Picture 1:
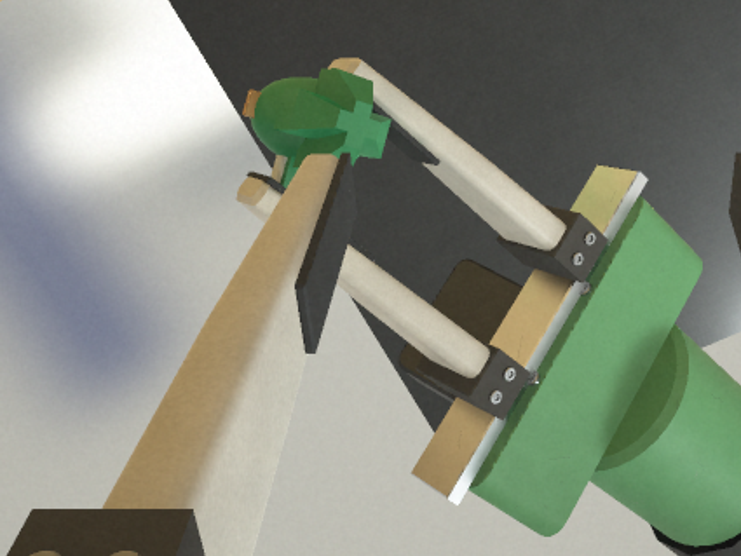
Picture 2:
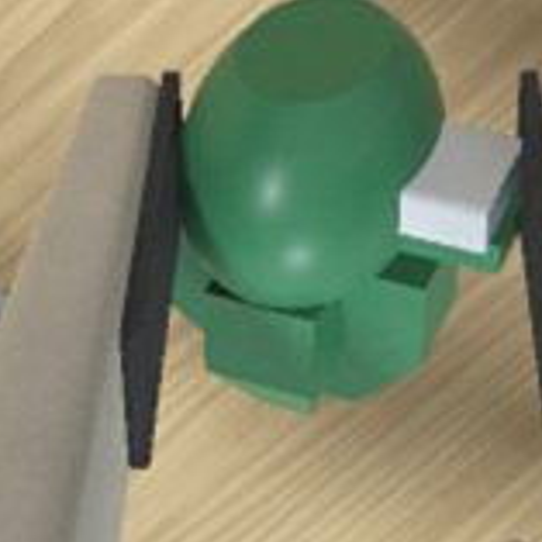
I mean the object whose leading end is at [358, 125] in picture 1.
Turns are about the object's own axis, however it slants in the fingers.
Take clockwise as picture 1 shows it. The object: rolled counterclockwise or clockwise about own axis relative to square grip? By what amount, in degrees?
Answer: 21° counterclockwise
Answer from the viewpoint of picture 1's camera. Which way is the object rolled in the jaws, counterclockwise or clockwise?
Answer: counterclockwise
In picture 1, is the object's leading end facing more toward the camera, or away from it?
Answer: toward
